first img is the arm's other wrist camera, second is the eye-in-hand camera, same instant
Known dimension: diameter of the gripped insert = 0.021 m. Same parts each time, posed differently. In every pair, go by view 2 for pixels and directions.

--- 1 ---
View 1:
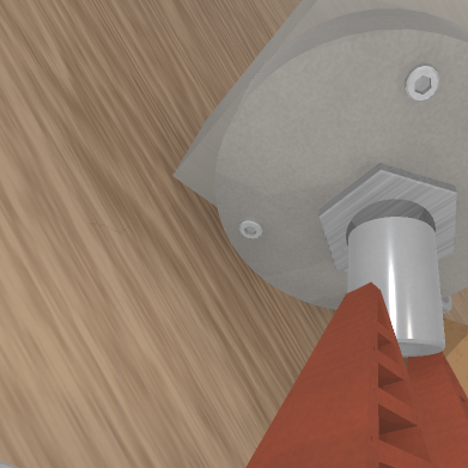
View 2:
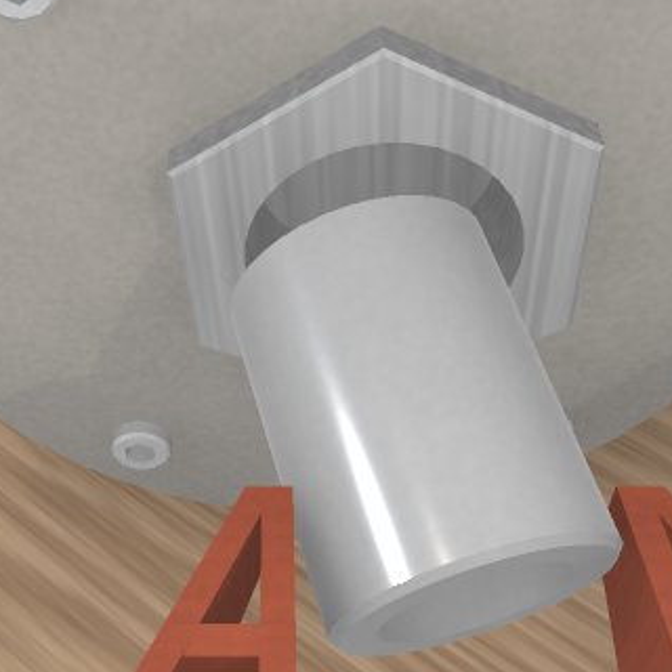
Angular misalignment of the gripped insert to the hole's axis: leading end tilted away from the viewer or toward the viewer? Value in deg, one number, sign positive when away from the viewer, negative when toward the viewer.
-16
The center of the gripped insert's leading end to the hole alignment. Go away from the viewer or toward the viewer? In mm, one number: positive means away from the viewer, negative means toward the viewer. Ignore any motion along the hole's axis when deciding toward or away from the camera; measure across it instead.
1.5
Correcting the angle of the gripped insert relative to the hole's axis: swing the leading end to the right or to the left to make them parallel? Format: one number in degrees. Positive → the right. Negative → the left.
14

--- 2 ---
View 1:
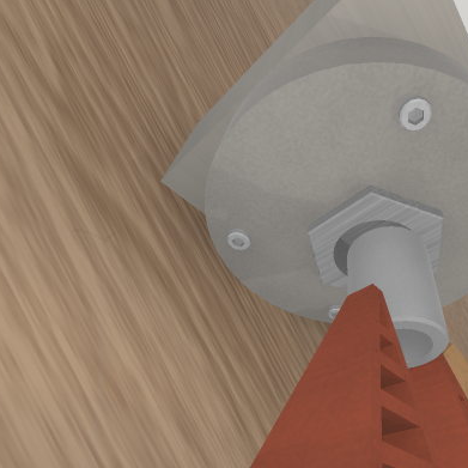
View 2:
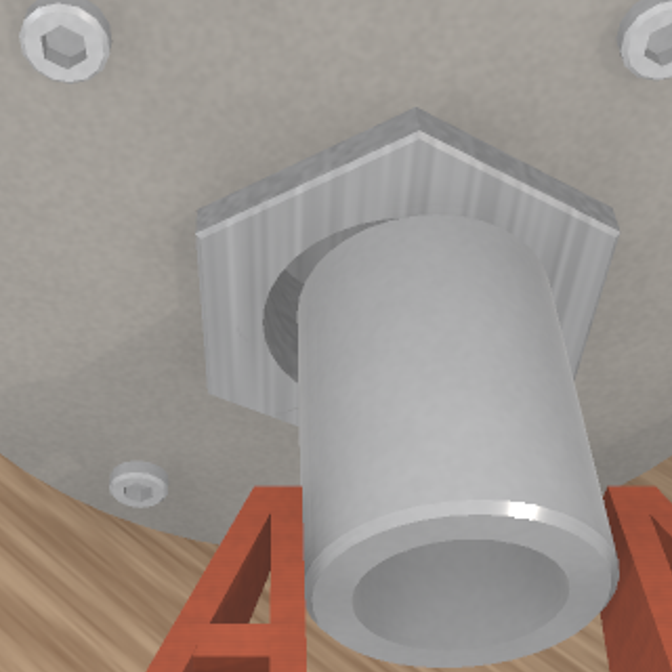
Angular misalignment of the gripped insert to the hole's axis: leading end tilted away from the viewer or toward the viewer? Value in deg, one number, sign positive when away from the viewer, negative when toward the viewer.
0
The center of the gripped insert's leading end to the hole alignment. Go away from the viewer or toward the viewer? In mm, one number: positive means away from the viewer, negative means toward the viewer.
1.5
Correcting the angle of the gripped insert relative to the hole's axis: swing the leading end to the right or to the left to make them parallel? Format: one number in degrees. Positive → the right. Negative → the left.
0

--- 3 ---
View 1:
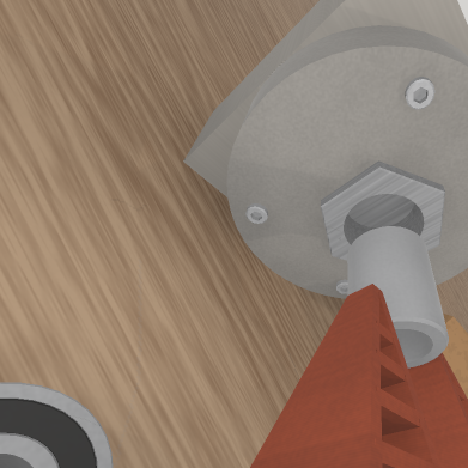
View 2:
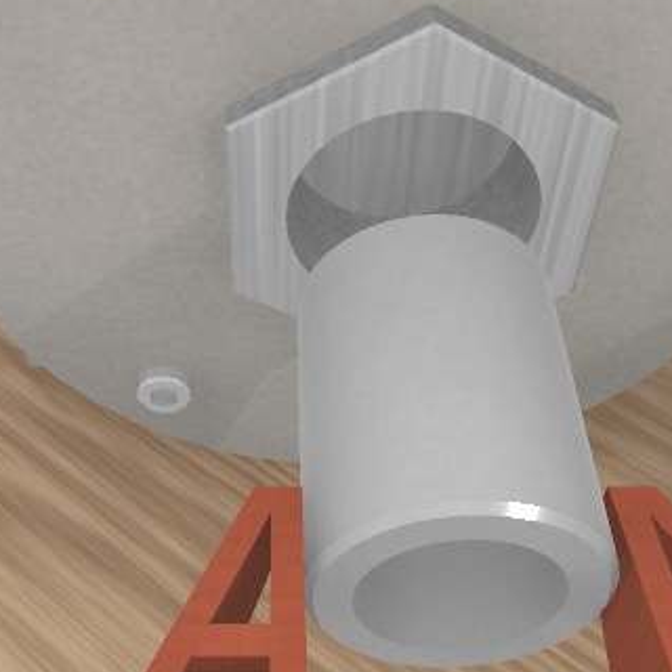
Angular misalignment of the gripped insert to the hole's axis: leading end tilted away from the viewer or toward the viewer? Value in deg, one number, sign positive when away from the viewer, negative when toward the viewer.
0
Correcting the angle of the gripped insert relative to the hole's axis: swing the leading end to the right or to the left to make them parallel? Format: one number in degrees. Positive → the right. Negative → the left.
0

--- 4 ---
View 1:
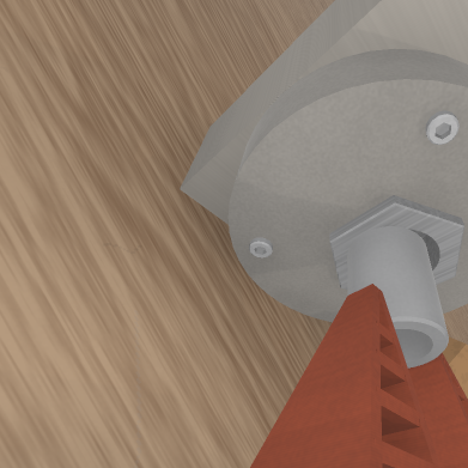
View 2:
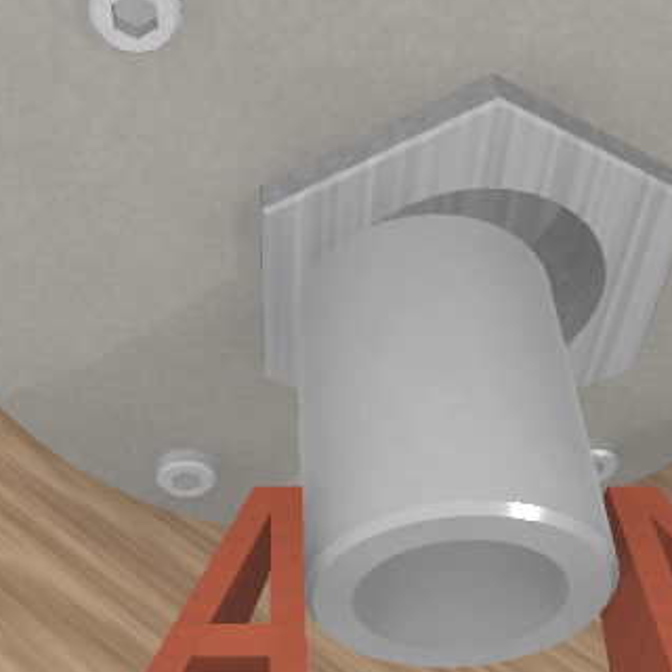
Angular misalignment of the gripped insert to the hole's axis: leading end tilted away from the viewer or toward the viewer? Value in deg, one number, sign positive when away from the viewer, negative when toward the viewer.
1
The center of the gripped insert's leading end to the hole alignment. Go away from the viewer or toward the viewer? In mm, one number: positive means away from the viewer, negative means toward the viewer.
-0.1
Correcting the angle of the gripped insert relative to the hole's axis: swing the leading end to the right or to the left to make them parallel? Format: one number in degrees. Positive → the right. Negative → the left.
-2

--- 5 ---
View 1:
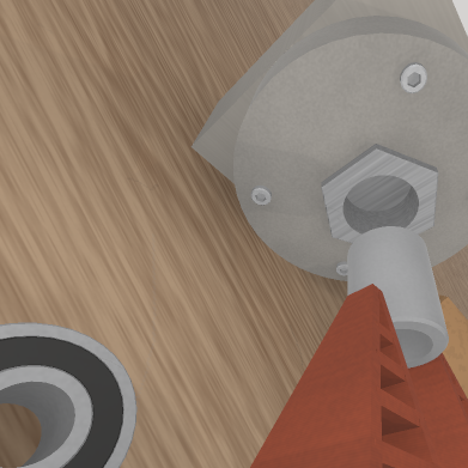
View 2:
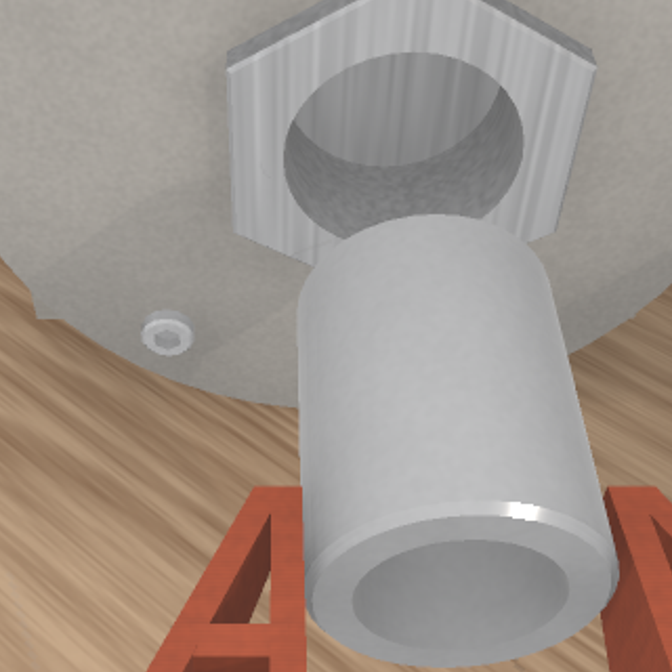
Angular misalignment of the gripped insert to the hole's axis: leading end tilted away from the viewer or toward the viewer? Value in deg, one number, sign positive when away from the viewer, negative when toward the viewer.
0
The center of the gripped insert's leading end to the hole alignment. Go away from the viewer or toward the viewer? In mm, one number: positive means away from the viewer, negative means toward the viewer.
0.0
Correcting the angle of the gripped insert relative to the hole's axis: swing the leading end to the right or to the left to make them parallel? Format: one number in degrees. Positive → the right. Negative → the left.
0
